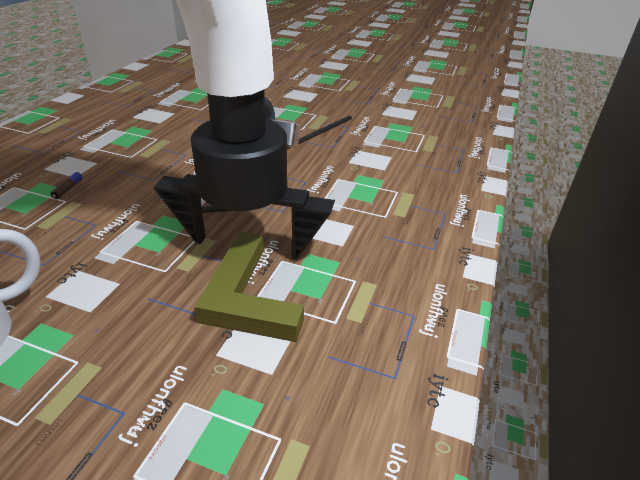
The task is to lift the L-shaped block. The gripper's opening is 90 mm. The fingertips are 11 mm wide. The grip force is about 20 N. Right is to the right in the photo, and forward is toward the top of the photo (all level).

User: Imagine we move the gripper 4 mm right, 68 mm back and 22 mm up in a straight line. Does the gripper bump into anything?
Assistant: No.
